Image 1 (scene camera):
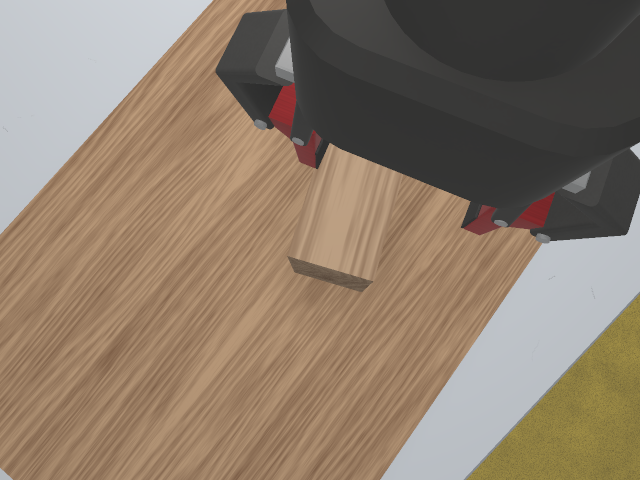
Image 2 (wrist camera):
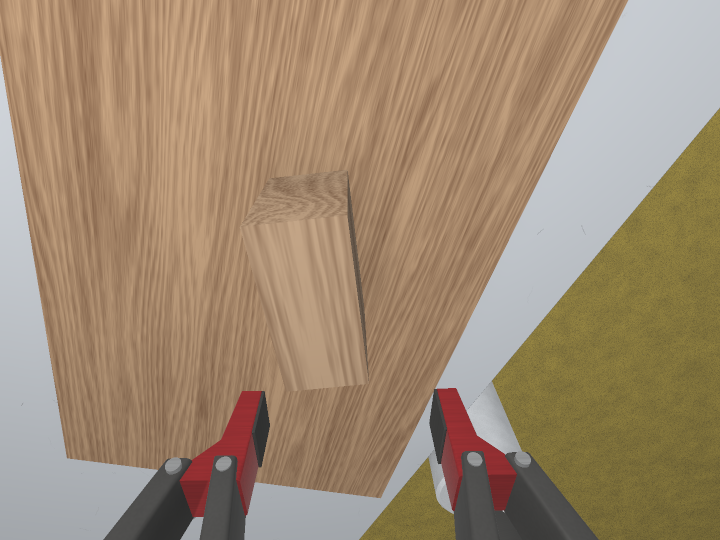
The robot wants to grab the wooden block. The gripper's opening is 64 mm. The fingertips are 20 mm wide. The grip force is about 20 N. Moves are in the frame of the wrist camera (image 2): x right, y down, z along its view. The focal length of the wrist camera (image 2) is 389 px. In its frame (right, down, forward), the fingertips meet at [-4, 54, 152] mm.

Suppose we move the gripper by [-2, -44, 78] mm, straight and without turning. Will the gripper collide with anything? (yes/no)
yes

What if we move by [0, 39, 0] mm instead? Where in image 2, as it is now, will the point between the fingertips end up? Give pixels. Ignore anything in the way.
[350, 507]

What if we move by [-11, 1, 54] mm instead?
[332, 372]

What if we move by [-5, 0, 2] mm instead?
[338, 405]

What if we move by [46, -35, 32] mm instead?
[449, 309]

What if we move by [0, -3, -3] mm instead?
[349, 403]

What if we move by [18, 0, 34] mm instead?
[390, 382]

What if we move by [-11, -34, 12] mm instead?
[323, 316]
